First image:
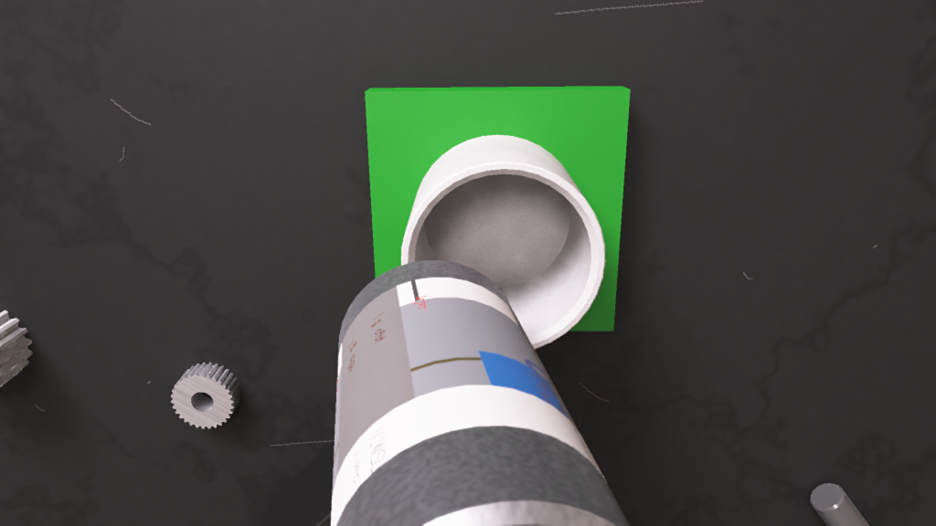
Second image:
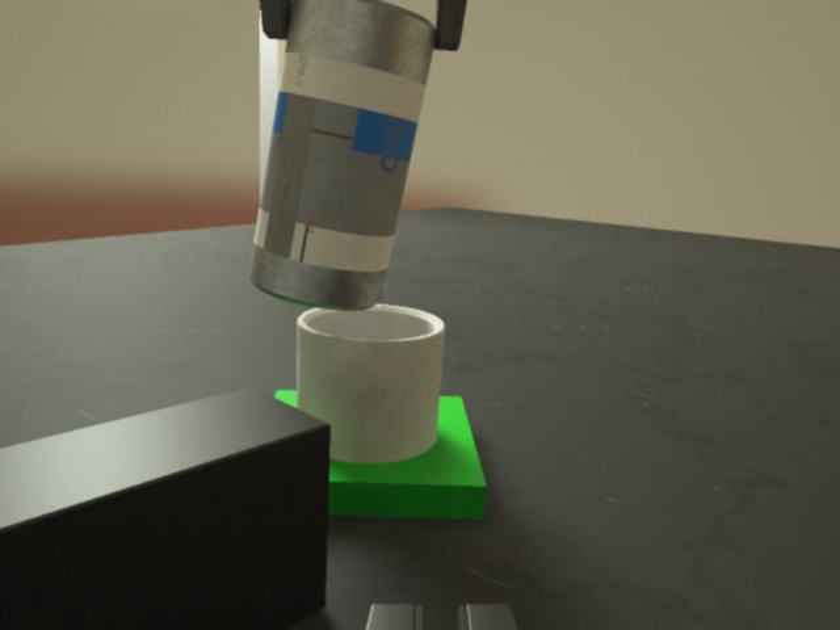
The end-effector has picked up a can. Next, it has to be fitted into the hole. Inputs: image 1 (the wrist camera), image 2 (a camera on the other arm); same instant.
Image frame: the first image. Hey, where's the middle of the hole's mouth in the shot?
[503, 263]

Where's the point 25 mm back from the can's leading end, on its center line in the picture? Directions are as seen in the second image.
[327, 224]

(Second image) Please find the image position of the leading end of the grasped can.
[315, 291]

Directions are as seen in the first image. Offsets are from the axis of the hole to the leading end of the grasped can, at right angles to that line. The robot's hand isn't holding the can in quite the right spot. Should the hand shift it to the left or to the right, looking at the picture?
It should shift it to the right.

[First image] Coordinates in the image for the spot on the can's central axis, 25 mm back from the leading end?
[440, 388]

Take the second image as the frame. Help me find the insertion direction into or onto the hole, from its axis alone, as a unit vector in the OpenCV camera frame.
[-0.06, 0.97, 0.23]

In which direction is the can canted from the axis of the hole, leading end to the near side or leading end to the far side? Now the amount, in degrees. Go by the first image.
0.7° to the near side

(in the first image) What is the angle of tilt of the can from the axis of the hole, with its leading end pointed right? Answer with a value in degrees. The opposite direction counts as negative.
-9.1

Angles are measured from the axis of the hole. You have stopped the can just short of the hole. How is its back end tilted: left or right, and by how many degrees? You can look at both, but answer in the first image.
Right, 9.1°

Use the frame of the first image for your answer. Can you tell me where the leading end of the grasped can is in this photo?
[428, 340]

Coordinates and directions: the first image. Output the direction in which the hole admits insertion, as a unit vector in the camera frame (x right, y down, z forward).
[0.00, -0.33, 0.94]

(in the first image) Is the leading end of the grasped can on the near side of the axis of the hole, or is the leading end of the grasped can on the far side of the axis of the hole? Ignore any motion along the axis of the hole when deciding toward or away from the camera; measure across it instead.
far side

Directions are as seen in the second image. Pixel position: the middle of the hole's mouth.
[371, 320]

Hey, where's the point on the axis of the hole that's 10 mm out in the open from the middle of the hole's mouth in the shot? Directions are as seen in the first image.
[505, 275]

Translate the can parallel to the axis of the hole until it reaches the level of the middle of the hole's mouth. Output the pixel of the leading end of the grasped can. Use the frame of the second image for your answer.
[314, 329]

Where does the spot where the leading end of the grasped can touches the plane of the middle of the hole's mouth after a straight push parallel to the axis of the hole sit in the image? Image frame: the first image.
[431, 319]

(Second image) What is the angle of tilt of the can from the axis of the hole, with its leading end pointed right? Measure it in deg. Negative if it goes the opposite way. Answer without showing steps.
-9.0

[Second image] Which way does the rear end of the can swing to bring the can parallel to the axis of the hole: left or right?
left
